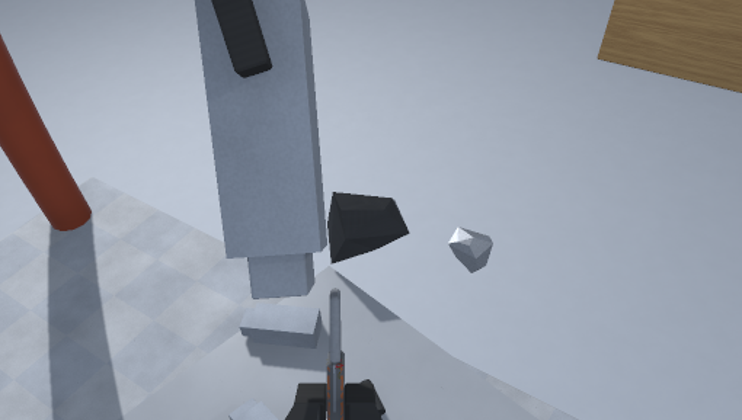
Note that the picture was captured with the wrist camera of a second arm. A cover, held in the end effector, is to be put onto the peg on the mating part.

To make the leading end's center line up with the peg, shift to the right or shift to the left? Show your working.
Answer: Leading end at (285, 290), peg at (335, 292)
Gap along the axis ≈ 2.4 mm
Pushed straight on, it lands at (286, 299)
Its miss has a component of 48.9 px to the left
Scale that way ≈ 3.61 px/mm
Offset = 48.9 / 3.61 = 13.5 mm
Answer: right
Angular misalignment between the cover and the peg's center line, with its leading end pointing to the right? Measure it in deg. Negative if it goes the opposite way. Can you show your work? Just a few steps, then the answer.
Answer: Leading end at (285, 290)
50 mm back along its center line: (265, 90)
If it were straight, that would be at (278, 86)
The difference has a component of 13.3 px to the left
At about 4.14 px/mm, that's 13.3 / 4.14 = 3.2 mm
Its back end leans asin(3.2 / 50) = 4° that way, so its leading end points to the right
Answer: 4
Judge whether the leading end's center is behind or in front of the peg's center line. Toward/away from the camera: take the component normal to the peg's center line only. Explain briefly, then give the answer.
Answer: Leading end at (285, 290), peg at (335, 292)
Gap along the axis ≈ 2.4 mm
Pushed straight on, it lands at (286, 299)
Its miss has a component of 6.4 px toward the viewer
Scale that way ≈ 0.83 px/mm
Offset = 6.4 / 0.83 = 7.7 mm
Answer: in front
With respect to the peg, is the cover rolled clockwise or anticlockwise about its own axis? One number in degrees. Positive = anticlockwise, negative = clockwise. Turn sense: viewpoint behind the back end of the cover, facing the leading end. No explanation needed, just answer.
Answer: -1
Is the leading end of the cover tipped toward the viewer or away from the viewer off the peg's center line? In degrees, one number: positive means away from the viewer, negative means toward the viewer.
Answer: -5
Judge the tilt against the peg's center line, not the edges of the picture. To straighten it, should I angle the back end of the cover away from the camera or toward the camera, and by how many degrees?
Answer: Toward the camera, 5 degrees
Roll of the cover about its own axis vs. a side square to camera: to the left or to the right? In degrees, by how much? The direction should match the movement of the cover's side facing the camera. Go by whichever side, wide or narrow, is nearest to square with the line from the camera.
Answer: 8 deg left
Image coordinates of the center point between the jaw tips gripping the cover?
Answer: (267, 83)
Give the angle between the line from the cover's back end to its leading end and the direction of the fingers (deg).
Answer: 14
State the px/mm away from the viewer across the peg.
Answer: 0.8
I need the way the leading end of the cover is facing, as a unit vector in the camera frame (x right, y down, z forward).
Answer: [0.07, 0.97, 0.23]
